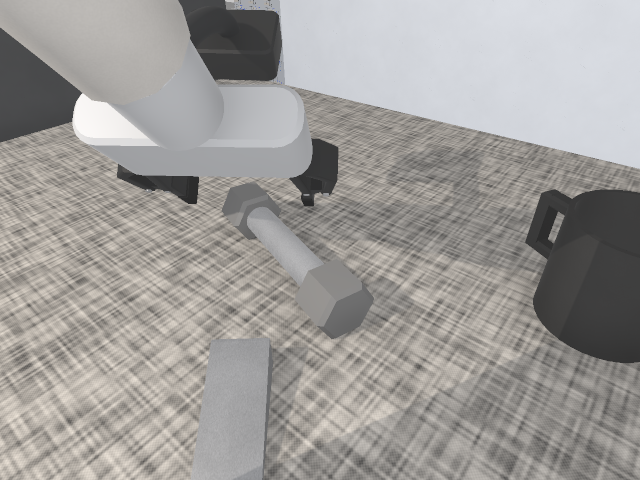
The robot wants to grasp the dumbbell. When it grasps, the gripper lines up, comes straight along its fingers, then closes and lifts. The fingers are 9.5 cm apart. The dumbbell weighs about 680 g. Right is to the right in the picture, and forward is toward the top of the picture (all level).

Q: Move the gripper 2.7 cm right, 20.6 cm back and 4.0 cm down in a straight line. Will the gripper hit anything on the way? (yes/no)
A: yes
